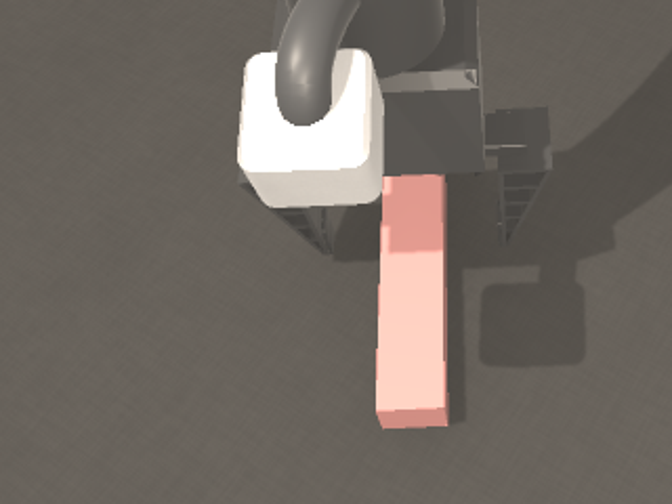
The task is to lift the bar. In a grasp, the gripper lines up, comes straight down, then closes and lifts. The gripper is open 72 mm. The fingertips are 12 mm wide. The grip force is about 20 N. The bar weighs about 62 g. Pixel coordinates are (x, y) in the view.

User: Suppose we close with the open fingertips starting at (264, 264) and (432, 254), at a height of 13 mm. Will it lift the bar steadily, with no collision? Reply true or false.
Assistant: false
